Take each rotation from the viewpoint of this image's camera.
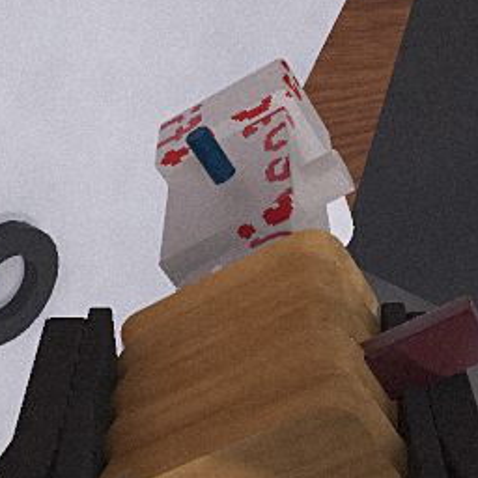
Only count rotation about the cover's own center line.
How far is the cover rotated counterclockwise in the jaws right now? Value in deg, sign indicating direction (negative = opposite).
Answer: 30
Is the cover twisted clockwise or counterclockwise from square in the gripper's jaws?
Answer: Counterclockwise
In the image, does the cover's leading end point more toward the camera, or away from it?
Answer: Away
